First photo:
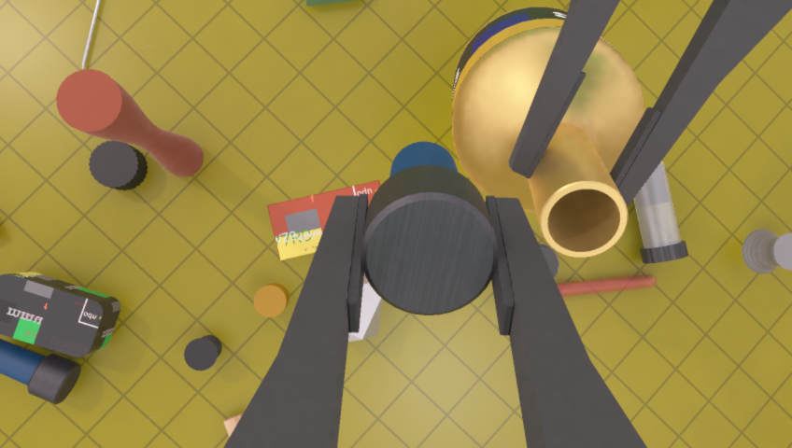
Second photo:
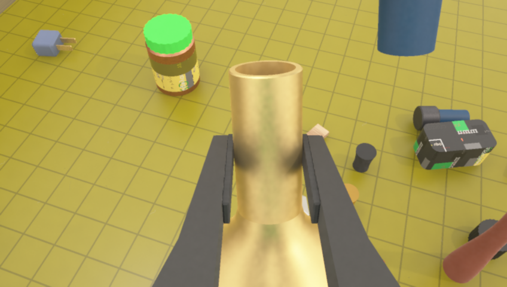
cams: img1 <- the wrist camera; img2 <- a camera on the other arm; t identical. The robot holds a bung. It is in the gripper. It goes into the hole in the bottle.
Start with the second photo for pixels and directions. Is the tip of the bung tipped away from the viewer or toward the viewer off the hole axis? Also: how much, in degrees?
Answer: 5° away
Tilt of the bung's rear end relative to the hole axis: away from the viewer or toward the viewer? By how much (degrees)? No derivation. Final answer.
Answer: 5° toward
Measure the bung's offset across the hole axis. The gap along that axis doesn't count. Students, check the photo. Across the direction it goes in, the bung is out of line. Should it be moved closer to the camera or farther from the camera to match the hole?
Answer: Closer
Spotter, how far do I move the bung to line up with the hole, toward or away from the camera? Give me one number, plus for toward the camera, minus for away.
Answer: +12.8 mm
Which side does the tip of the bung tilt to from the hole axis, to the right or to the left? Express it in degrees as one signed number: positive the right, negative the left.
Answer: 1
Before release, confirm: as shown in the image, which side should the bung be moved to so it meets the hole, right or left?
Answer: Left
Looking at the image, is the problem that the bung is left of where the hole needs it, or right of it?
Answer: It's right of it.
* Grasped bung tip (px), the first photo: (423, 173)
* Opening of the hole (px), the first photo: (583, 221)
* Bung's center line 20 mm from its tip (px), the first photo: (425, 203)
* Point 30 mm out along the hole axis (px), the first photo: (608, 285)
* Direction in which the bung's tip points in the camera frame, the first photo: [0.02, -0.39, 0.92]
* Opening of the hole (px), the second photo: (265, 67)
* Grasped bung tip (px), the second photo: (405, 48)
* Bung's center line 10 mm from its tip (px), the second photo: (408, 13)
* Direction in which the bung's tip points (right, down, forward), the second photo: [0.08, 0.88, 0.47]
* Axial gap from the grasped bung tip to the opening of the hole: 0.30 cm
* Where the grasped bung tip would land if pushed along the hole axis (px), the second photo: (404, 58)
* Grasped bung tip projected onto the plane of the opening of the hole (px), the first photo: (424, 168)
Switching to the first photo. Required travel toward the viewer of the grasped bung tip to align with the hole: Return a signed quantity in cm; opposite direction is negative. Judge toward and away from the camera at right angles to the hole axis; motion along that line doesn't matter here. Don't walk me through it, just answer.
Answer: -2.08
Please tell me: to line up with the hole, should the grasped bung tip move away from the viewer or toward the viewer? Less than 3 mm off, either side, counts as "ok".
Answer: Away
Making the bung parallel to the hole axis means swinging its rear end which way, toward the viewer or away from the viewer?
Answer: Away
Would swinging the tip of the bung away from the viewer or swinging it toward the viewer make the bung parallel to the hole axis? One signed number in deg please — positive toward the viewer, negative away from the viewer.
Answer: 3
